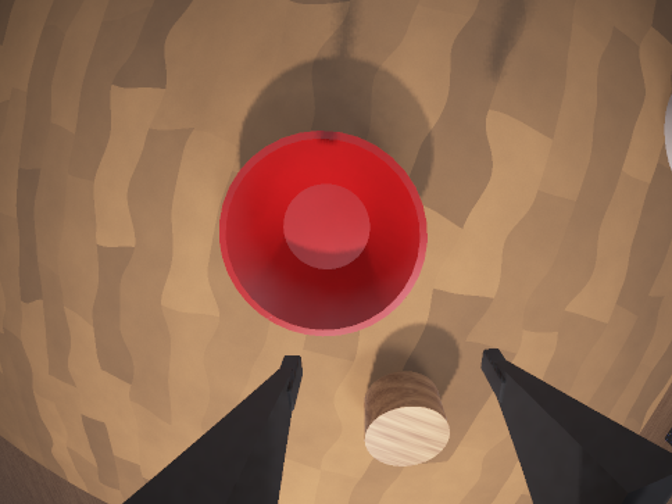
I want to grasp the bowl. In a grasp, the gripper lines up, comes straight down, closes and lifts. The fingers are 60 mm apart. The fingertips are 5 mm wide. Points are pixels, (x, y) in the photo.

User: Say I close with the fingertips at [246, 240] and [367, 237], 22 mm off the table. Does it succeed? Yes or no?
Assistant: No
